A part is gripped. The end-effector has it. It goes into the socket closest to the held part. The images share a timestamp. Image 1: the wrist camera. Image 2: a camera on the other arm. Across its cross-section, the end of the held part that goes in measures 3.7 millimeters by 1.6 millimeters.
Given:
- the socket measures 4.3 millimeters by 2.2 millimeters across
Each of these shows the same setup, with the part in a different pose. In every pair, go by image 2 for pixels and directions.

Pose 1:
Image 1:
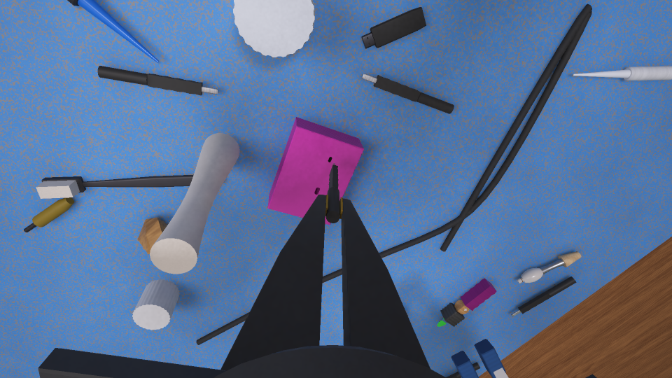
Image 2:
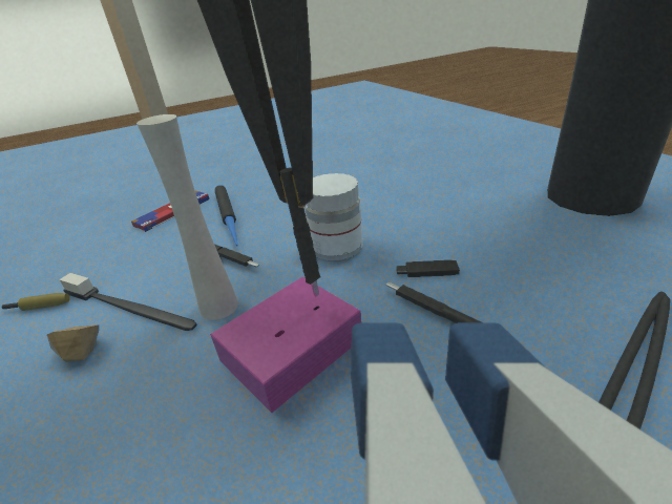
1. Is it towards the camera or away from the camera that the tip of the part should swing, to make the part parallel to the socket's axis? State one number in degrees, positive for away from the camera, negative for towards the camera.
6
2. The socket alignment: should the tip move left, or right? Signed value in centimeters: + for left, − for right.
0.1
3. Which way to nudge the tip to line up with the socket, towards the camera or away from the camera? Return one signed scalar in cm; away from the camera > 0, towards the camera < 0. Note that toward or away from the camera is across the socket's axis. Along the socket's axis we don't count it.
0.1
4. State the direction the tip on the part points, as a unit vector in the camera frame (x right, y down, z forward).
[0.18, 0.86, 0.48]
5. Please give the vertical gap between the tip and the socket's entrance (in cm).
1.0

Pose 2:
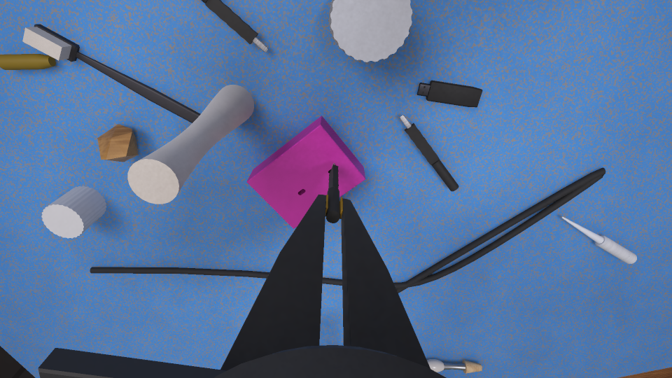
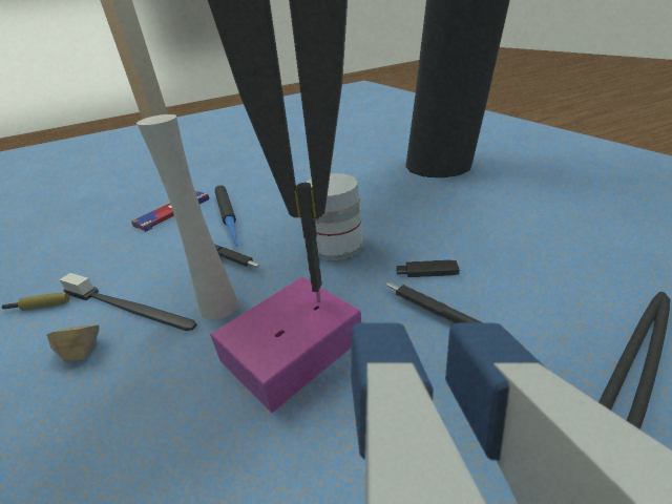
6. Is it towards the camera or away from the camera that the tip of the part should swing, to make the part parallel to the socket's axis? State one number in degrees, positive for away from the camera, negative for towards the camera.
2
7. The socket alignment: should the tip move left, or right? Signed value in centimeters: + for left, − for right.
0.2
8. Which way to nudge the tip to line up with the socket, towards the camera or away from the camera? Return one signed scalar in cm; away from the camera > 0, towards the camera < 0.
-0.5
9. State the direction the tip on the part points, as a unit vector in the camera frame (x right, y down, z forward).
[0.10, 0.84, 0.54]
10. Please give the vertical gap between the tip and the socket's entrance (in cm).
0.0
